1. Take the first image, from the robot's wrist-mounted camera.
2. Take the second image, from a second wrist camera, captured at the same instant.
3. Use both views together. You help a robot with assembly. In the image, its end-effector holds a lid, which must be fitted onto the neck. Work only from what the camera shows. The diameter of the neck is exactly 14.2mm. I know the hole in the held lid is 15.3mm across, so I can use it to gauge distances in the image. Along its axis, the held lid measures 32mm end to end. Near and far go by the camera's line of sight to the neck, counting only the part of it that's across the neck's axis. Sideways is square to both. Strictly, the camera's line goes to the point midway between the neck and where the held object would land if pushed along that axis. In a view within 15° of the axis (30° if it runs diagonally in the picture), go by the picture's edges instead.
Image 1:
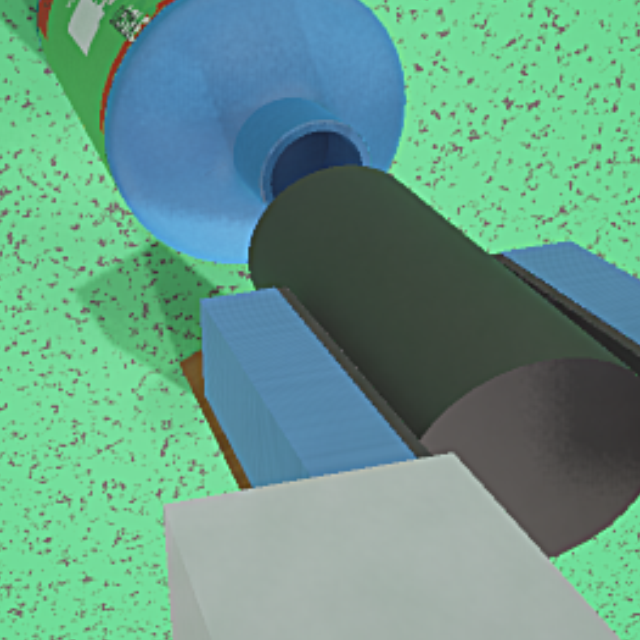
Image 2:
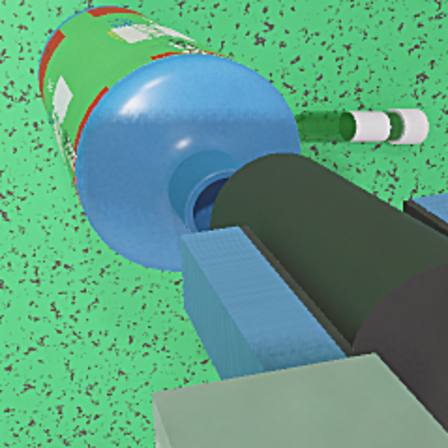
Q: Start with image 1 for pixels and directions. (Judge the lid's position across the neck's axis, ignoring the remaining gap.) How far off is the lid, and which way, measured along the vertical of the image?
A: 4.6 mm toward the bottom
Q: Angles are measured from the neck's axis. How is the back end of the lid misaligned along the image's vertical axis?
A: Tilted down
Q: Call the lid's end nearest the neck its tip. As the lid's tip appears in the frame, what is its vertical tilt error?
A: Tip tilted up
